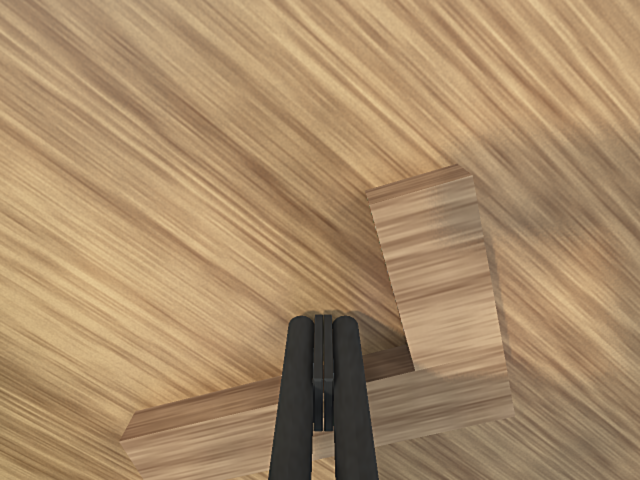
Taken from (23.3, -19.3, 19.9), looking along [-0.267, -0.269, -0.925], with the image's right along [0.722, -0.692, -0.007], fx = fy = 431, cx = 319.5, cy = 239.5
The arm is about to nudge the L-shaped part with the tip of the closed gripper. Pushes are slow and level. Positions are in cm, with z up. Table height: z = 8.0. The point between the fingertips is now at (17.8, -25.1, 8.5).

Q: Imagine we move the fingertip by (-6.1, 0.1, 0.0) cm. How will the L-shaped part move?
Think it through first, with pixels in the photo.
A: The push goes from (323, 336) to (193, 435).
In the photo, it goes mostly left.
The center of mass is at (346, 374).
The push's line passes above the center of mass.
Pushing left, above the center of mass, turns it counterclockwise.
Answer: It slides, and turns counterclockwise by about 10° (seen from above).
